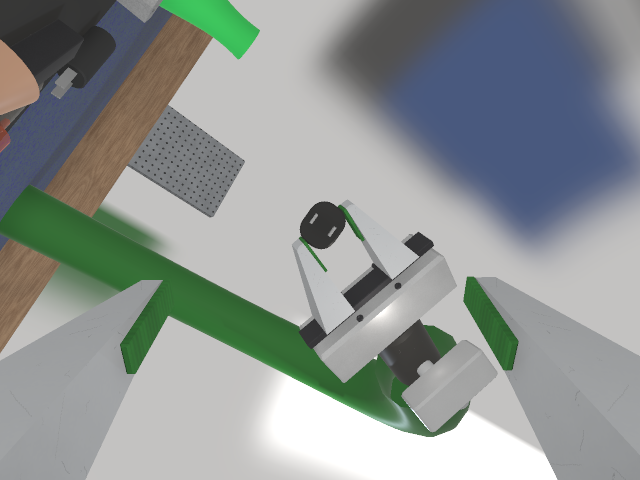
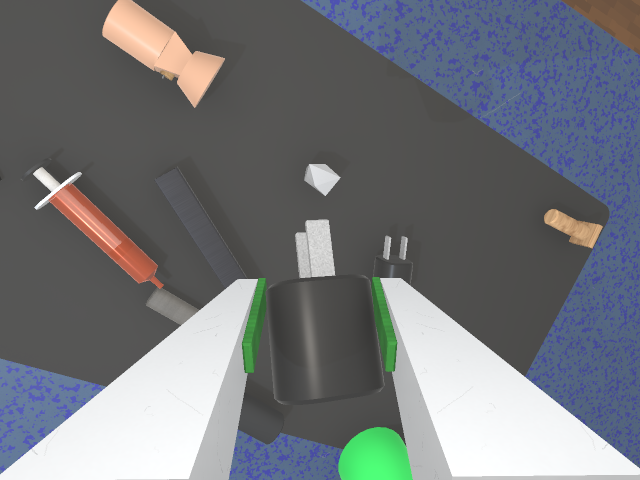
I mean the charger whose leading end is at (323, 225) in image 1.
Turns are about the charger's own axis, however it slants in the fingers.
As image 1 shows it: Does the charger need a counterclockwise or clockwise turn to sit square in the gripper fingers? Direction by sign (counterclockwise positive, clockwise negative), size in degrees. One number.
-15
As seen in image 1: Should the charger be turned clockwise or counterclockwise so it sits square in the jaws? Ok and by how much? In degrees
Clockwise, 15°
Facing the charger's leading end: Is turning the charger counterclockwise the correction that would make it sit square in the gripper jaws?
No
